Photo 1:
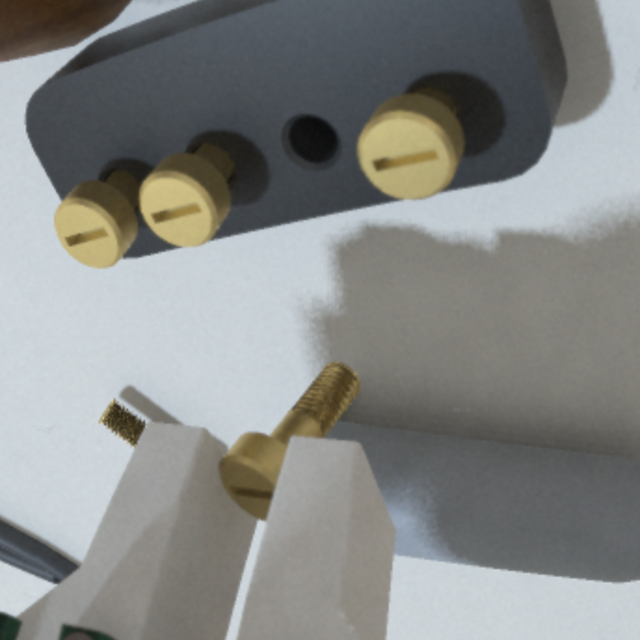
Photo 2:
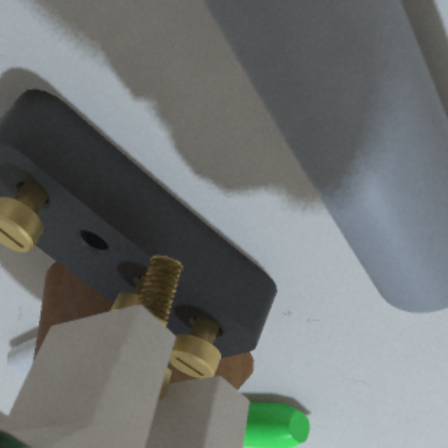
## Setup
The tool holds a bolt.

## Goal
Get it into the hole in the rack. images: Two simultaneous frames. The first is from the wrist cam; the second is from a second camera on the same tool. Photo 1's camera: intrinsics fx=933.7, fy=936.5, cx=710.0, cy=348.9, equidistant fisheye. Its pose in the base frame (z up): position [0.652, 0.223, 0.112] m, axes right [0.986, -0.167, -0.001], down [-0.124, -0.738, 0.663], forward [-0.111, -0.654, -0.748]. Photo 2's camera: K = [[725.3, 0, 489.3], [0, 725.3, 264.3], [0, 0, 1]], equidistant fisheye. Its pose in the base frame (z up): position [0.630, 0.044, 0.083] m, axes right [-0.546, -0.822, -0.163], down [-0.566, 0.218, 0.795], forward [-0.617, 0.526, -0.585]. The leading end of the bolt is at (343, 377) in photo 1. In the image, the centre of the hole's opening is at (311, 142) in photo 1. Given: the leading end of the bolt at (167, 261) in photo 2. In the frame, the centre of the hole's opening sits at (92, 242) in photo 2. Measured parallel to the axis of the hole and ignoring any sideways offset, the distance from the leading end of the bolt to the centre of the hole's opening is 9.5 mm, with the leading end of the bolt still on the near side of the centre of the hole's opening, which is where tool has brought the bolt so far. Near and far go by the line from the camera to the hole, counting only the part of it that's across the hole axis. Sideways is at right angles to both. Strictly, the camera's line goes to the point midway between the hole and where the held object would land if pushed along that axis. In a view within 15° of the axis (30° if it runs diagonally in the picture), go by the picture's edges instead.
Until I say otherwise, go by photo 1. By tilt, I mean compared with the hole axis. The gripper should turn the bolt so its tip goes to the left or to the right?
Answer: So the tip goes to the left.
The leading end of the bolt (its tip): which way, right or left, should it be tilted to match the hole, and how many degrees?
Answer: Left, 13°
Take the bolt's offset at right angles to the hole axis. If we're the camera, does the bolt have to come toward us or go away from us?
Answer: toward us
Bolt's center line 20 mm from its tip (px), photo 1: (265, 477)
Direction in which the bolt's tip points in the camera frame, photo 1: [0.23, -0.59, 0.77]
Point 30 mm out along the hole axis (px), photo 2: (28, 368)
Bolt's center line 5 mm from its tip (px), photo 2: (159, 289)
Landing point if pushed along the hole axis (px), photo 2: (188, 219)
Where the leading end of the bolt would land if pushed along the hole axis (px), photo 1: (362, 332)
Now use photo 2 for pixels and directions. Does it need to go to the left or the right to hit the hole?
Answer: left
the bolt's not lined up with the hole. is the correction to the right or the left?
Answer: to the left
